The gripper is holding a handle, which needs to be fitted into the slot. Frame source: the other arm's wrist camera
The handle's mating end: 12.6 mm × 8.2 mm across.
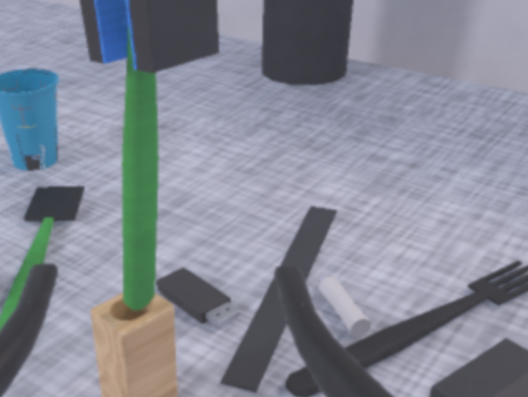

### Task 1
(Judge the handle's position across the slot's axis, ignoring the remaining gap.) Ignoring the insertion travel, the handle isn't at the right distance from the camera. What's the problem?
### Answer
It's too close to the camera.
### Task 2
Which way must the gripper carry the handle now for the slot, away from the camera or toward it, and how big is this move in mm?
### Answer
Away from the camera, 2.0 mm.
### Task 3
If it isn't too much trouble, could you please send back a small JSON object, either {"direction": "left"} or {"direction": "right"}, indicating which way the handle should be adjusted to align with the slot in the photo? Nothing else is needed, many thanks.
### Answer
{"direction": "left"}
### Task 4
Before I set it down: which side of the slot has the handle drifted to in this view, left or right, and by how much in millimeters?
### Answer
Right, 2.8 millimeters
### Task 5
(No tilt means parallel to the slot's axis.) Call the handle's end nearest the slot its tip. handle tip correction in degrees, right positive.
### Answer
4
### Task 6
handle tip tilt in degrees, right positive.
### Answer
-4
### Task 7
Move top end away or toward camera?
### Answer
away
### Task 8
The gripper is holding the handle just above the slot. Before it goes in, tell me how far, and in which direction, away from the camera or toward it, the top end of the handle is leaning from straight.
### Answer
7 degrees, toward the camera
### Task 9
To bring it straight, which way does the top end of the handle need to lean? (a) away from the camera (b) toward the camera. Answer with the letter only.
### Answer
a
